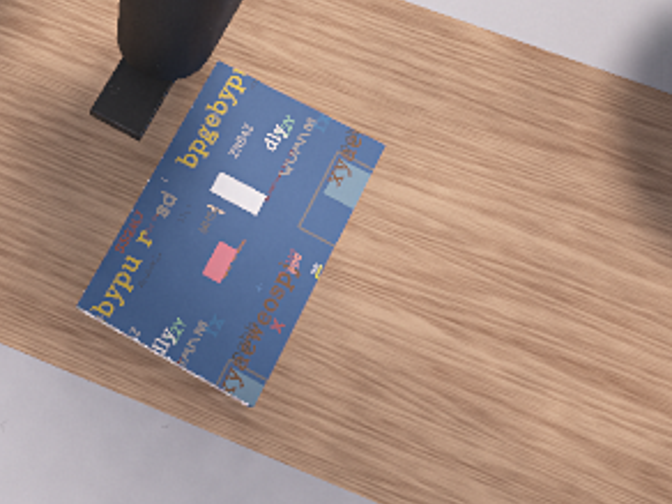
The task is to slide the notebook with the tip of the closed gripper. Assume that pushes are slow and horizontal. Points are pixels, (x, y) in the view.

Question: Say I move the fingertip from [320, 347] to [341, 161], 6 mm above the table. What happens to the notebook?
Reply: It slides, and turns counterclockwise by about 10° (seen from above).
